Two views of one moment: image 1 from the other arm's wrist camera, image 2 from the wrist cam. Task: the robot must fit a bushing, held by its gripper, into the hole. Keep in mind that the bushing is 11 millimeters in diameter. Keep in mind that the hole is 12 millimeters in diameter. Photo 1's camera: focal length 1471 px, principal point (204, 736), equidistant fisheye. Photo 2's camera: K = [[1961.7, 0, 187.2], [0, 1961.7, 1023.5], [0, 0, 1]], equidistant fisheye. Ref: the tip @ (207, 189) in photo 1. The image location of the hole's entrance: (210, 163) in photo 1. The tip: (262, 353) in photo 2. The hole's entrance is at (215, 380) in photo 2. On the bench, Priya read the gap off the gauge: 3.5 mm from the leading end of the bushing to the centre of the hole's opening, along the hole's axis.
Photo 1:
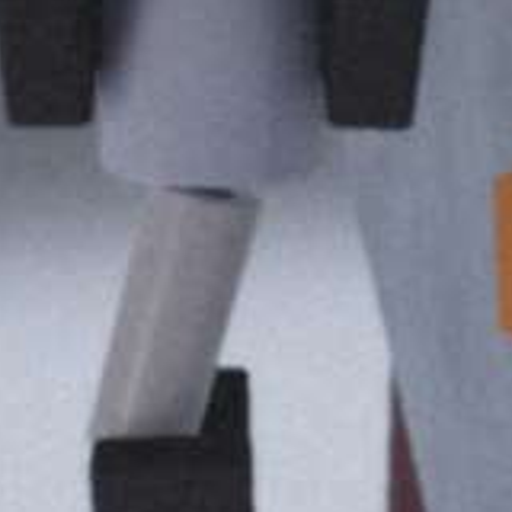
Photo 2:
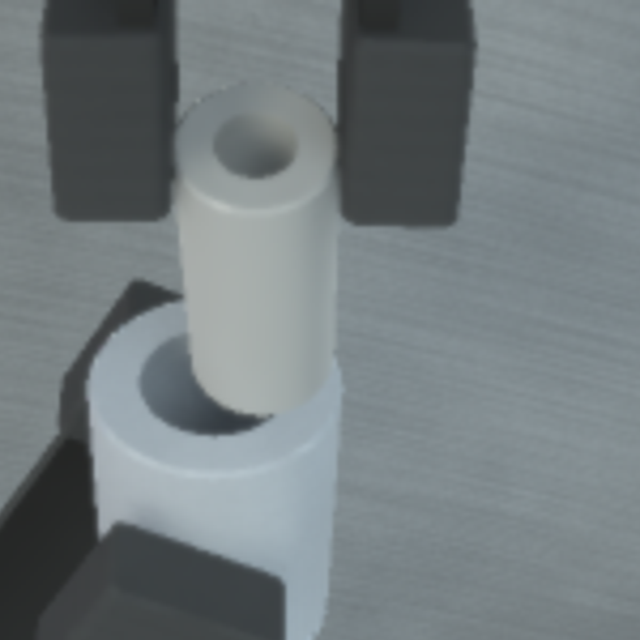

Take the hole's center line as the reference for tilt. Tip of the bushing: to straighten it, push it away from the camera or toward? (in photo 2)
Toward
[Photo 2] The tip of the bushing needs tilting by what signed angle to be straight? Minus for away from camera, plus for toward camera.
+15°
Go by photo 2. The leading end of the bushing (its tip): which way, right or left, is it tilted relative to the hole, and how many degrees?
Right, 2°
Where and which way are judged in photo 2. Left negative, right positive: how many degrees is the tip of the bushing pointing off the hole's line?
2°
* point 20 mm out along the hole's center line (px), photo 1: (210, 362)
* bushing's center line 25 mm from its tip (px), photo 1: (144, 421)
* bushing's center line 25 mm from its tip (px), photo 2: (256, 170)
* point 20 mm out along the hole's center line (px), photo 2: (213, 191)
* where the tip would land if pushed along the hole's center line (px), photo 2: (261, 384)
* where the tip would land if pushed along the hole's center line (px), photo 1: (207, 154)
